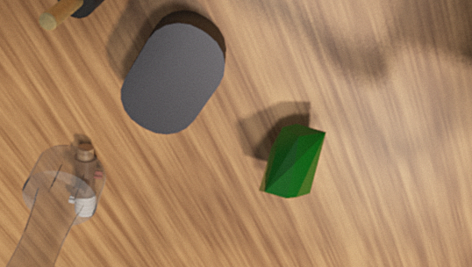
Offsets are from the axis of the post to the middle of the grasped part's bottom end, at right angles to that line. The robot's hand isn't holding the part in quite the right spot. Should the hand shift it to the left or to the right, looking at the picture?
It should shift it to the left.

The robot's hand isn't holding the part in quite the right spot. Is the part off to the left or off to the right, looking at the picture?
It's off to the right.

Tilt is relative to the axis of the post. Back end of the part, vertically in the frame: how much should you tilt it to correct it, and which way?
6°, up

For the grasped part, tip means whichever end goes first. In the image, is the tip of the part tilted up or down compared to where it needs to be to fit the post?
up

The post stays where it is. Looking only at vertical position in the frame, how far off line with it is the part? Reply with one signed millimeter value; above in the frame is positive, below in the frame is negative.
-20.9 mm
